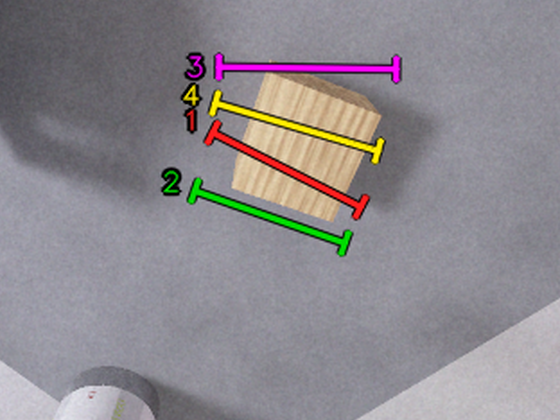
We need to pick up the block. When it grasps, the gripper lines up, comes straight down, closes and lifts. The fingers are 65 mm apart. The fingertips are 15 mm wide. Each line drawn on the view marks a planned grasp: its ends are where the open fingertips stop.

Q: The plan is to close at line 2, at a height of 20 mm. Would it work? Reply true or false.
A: false
